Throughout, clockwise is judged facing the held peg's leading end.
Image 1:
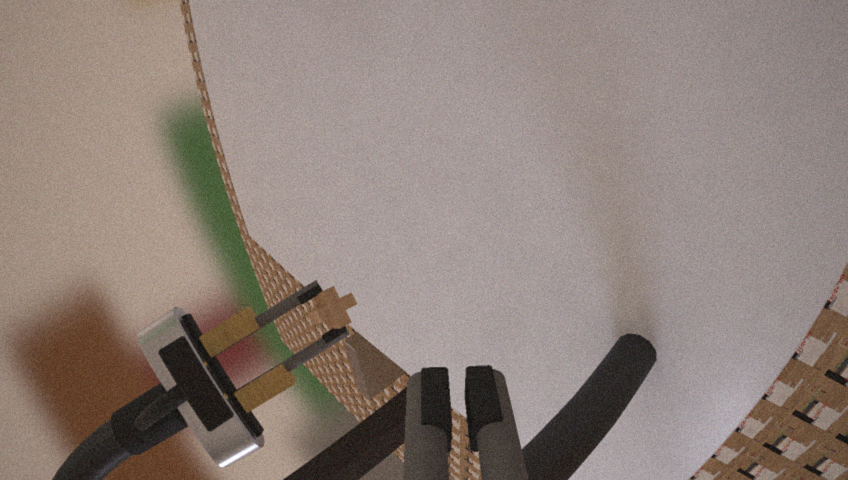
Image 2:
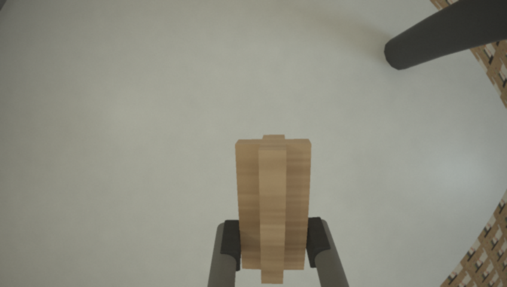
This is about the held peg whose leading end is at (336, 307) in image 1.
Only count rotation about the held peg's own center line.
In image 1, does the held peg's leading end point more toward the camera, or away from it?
toward
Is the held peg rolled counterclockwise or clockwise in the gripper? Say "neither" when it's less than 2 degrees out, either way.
clockwise
